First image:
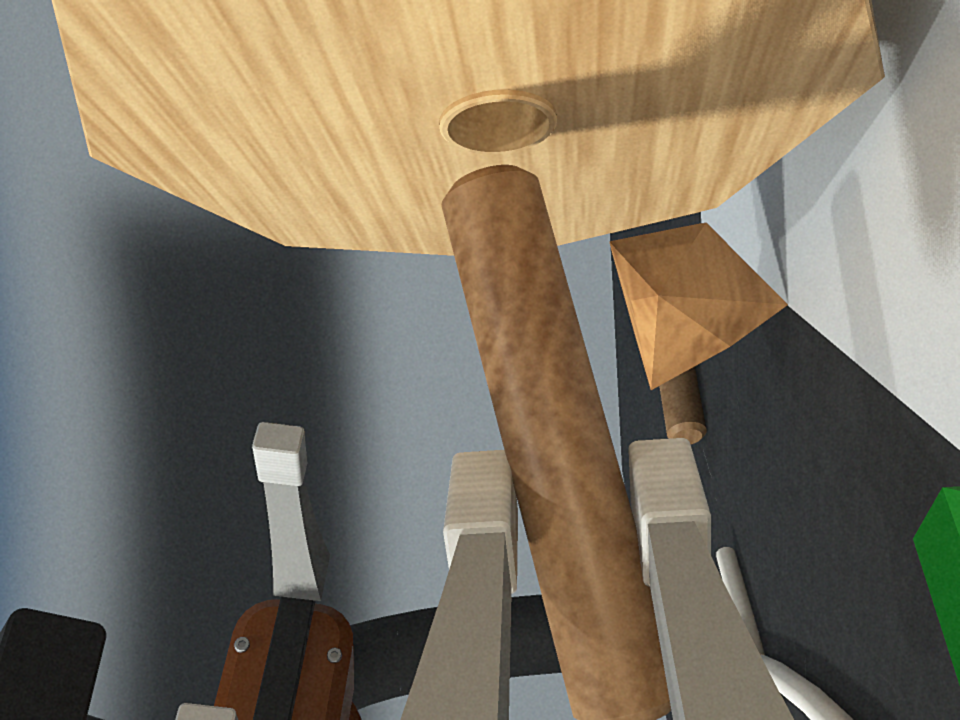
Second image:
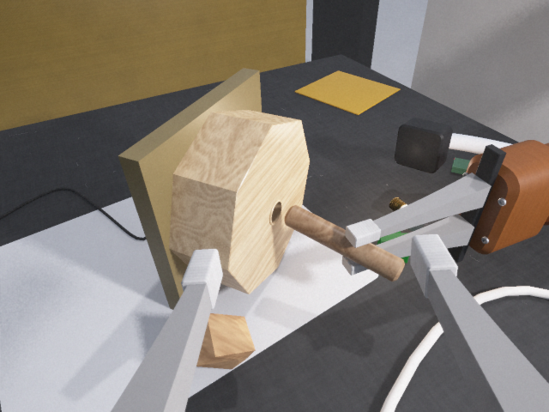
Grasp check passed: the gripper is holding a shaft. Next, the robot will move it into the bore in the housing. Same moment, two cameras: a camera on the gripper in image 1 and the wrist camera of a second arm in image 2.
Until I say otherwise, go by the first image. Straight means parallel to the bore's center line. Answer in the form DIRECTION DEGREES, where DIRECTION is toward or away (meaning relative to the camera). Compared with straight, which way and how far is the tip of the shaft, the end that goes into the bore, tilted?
toward 4

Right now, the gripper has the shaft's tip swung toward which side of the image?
Left

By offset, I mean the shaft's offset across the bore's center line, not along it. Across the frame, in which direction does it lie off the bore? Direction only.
left

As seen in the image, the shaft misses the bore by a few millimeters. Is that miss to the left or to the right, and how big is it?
To the left, 2.2 mm

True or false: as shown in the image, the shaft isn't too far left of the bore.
False
